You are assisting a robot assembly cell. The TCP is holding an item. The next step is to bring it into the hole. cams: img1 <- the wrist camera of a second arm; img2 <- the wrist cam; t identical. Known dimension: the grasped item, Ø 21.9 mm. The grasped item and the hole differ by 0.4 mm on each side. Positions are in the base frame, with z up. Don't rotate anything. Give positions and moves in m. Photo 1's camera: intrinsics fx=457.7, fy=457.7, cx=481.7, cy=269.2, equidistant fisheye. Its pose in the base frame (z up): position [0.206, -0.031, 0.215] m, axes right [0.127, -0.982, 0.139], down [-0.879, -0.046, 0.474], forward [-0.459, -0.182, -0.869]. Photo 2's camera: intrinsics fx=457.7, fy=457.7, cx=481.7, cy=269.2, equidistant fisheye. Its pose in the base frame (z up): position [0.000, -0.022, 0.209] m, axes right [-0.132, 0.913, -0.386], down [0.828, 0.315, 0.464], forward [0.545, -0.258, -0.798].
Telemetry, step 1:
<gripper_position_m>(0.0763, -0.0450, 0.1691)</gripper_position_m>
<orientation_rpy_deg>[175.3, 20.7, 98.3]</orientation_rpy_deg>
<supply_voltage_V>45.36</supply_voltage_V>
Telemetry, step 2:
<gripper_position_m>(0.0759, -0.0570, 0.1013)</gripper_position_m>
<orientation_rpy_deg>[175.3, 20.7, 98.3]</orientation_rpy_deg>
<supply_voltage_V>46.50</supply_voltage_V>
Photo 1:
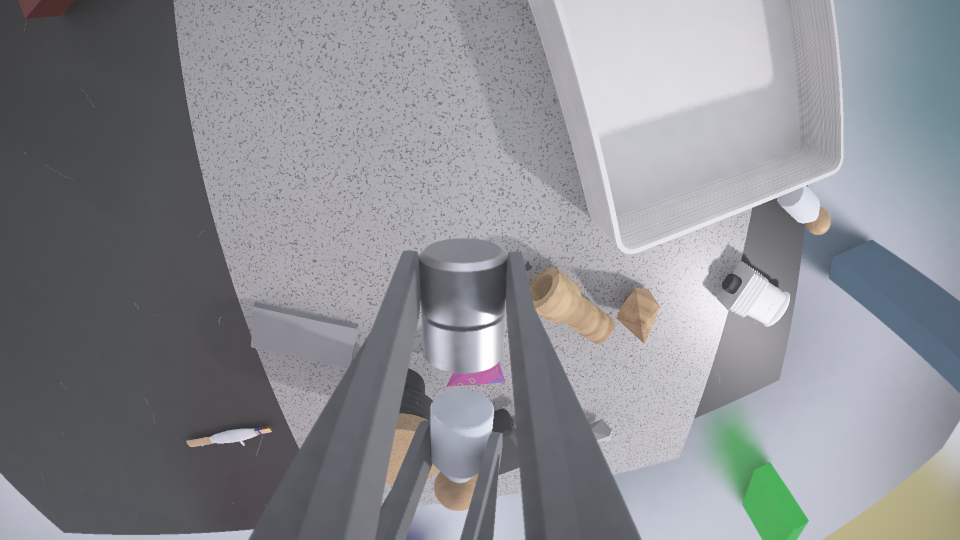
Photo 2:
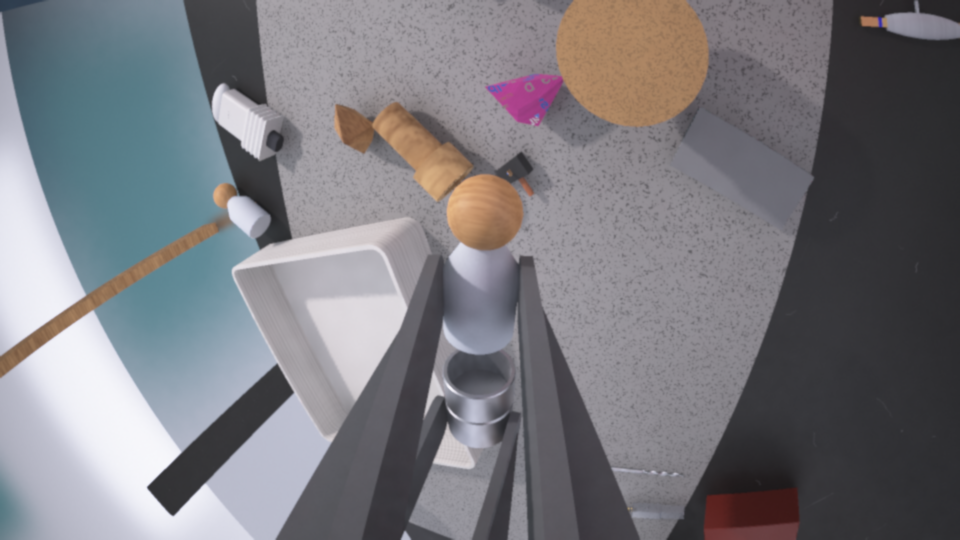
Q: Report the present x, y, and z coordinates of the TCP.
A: (0.0759, -0.0570, 0.1013)
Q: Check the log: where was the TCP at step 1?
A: (0.0763, -0.0450, 0.1691)
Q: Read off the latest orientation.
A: [175.3, 20.7, 98.3]
